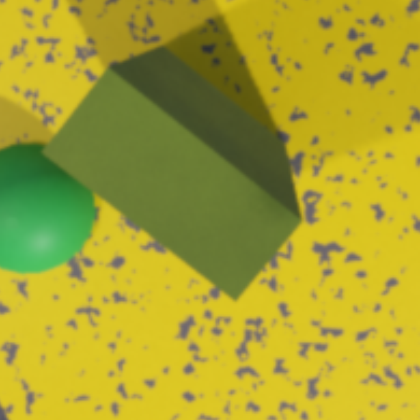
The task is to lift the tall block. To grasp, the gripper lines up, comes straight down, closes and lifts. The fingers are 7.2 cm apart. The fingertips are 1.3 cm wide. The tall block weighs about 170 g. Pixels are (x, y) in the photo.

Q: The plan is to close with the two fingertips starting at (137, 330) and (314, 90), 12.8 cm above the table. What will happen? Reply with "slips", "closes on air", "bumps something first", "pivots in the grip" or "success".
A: closes on air
